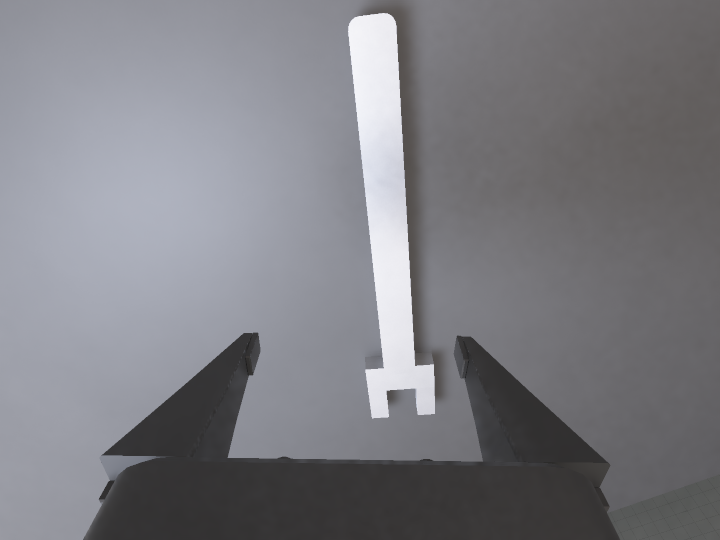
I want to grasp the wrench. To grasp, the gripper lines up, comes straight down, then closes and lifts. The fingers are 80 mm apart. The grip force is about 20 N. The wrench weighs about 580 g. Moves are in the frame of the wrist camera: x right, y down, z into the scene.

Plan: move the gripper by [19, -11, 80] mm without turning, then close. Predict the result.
The fingers miss it, and close on air.

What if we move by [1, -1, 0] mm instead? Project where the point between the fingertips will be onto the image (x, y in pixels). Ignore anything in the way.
[359, 339]
